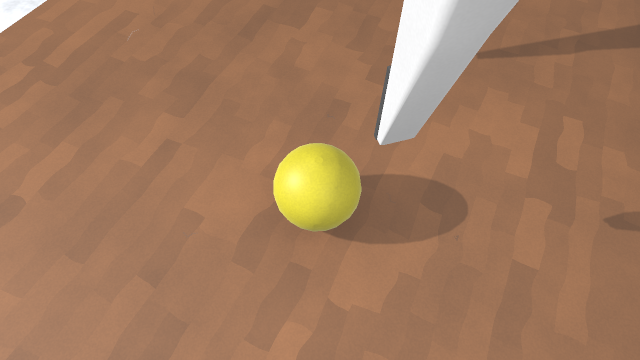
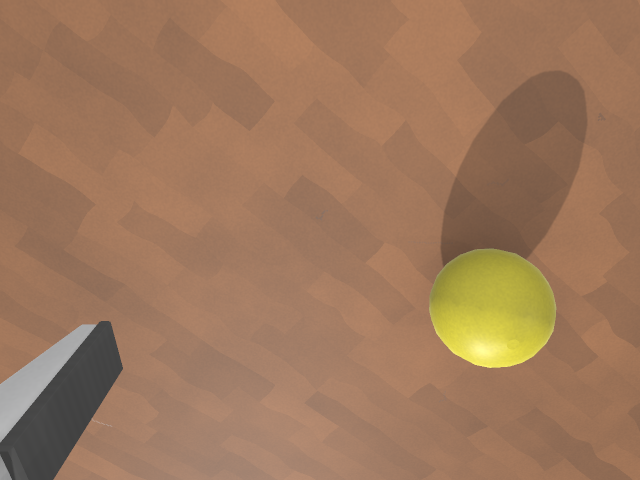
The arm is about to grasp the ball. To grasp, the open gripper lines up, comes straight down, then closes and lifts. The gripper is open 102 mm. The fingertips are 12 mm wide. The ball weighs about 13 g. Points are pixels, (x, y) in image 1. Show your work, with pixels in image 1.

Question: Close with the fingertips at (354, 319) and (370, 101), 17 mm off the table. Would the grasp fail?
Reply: Way in: clear.
The fingers overlap it by 12 mm from their tips.
They only catch its edge, so the first finger pushes it aside.
Answer: Yes
